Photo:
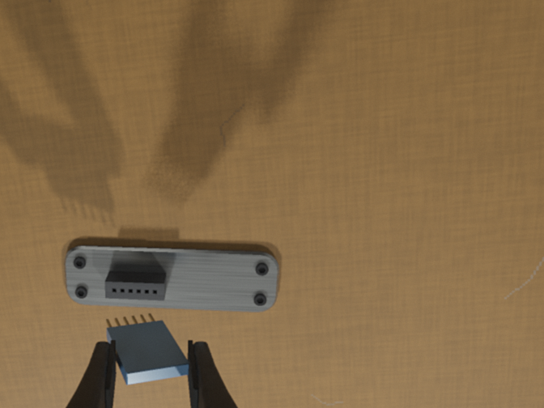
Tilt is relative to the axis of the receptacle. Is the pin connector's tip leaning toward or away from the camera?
It's leaning away from the camera.
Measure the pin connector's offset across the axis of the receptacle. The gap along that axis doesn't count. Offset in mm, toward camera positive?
-2.4 mm
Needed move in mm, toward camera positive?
2.4 mm
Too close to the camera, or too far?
Too far.
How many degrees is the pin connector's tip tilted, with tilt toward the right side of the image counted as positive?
-21°
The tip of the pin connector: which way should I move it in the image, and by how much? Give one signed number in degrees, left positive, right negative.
-21°
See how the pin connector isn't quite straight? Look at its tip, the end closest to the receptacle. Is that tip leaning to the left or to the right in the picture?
Left
